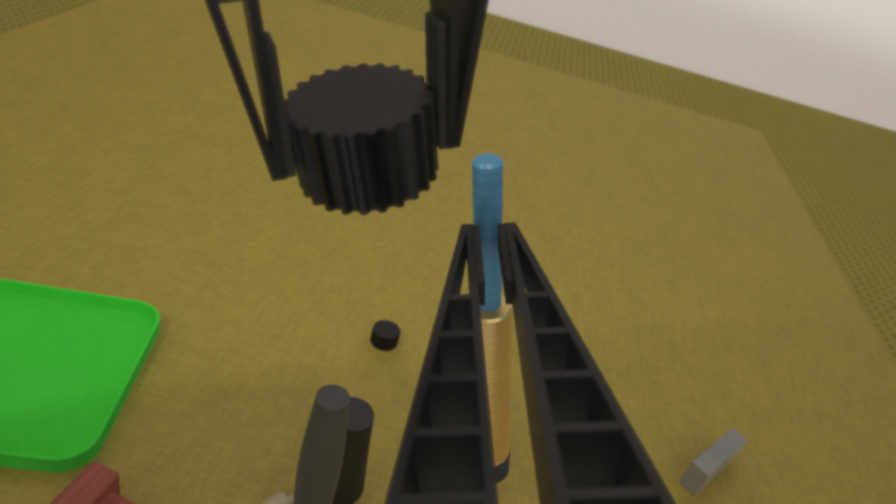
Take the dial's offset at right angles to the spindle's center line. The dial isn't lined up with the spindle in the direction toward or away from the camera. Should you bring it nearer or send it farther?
Farther
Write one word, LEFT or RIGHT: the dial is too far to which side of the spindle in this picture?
LEFT
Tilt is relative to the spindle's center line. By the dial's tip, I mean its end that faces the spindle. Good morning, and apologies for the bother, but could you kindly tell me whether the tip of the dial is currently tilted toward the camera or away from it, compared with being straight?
Away
